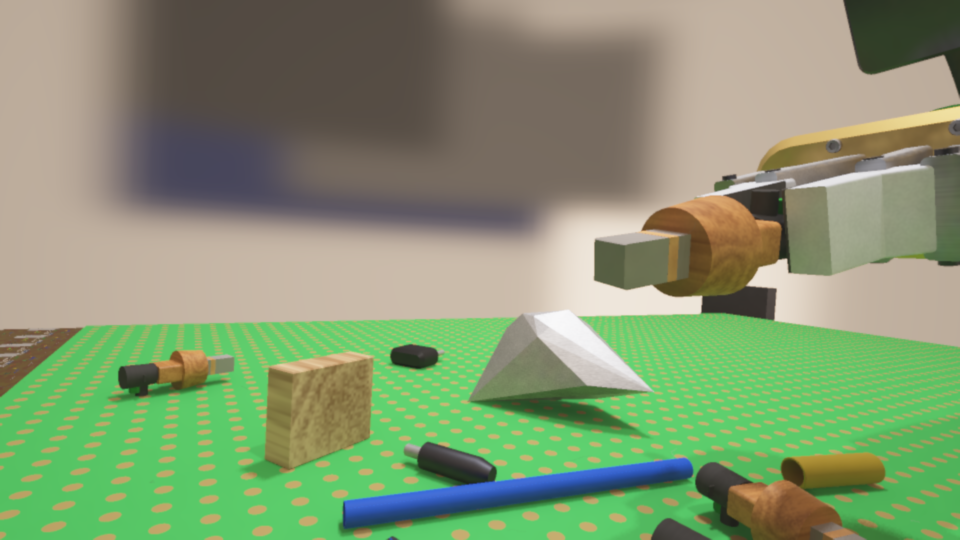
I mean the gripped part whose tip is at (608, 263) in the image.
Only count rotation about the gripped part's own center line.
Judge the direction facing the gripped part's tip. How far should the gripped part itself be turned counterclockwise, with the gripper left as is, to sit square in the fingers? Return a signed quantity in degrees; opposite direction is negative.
7
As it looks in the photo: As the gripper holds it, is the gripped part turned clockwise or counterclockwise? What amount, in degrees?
clockwise, 7°
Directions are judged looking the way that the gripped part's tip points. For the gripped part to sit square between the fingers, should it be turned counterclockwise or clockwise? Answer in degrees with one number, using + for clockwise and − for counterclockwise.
7
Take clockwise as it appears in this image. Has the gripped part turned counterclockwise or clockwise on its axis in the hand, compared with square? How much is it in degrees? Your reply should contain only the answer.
clockwise, 7°
